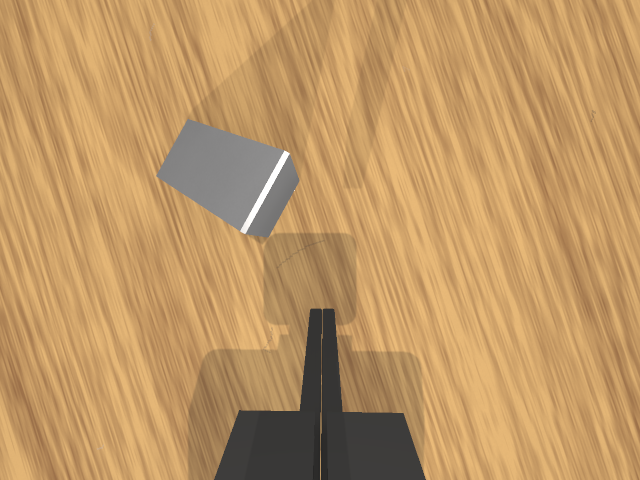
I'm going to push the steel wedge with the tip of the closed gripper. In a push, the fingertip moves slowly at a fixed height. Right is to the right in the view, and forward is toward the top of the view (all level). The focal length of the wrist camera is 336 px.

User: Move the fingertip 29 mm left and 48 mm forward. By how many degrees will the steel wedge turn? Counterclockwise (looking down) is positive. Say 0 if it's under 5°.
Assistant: 0

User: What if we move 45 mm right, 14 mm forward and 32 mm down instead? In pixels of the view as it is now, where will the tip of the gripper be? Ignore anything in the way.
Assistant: [420, 285]
